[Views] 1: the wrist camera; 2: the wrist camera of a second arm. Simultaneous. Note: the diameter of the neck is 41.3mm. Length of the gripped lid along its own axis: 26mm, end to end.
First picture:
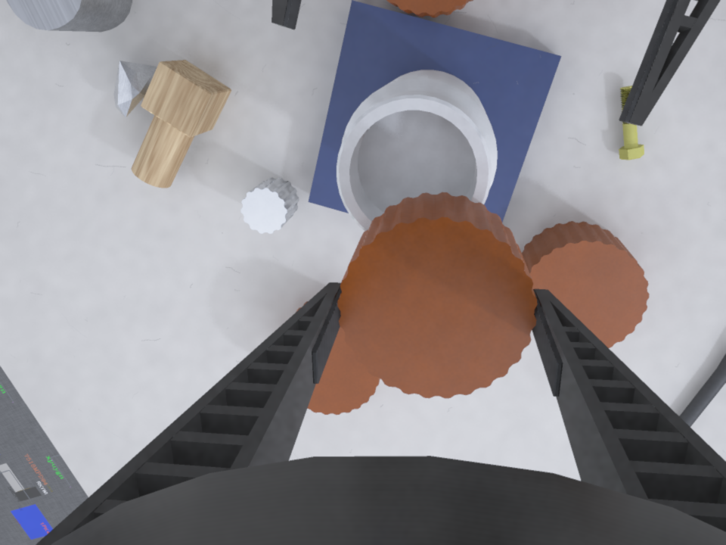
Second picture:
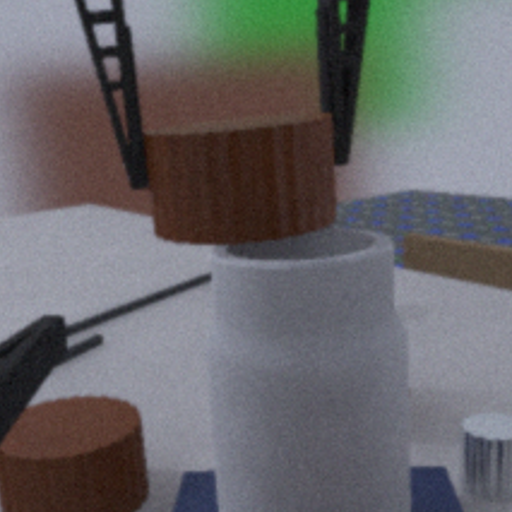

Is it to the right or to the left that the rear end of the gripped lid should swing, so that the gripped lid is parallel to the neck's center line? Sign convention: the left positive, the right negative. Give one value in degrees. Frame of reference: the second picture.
-0.8
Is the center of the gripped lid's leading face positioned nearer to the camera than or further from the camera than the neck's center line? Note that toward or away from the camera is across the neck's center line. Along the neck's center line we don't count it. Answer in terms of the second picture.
further
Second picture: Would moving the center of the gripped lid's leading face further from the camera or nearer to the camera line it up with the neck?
nearer
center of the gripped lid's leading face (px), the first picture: (436, 275)
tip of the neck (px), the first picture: (412, 175)
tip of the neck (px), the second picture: (299, 244)
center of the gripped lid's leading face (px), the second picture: (244, 224)
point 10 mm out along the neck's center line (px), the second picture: (297, 200)
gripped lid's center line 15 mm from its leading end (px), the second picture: (239, 166)
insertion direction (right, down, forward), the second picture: [0.08, 0.96, 0.26]
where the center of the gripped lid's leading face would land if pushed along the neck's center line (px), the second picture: (245, 228)
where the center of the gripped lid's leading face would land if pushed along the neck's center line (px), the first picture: (436, 274)
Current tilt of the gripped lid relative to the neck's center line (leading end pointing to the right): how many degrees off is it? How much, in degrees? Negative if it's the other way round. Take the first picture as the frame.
-0.9
